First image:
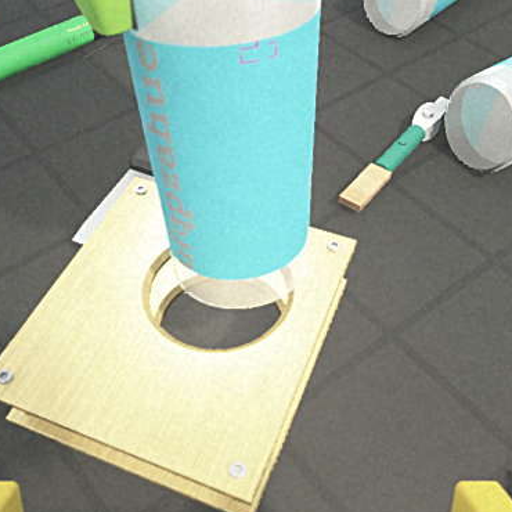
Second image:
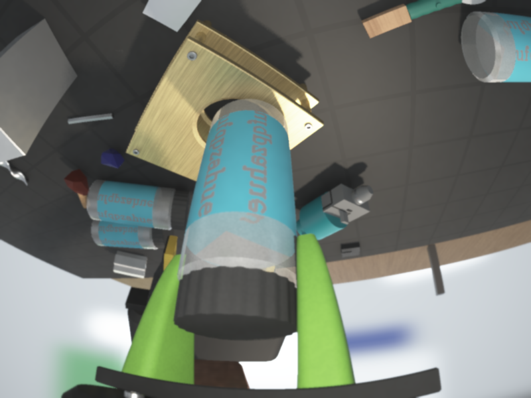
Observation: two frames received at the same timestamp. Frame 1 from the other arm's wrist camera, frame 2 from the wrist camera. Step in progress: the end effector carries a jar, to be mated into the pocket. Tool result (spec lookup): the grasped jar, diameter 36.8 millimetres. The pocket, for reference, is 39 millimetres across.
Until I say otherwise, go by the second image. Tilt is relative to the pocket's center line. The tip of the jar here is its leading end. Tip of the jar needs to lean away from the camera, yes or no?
No
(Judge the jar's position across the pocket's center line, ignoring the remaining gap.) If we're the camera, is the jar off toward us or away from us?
toward us
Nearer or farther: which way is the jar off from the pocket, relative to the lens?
Nearer
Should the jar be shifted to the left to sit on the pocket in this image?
Yes
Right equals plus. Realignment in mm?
-7.1 mm
